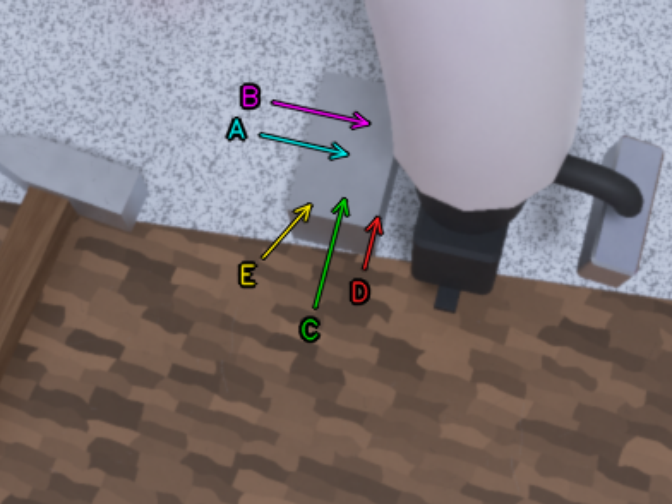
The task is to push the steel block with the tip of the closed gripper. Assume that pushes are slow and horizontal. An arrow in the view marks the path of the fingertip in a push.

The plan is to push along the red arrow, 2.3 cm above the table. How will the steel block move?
It slides, and turns counterclockwise by about 10° (seen from above).
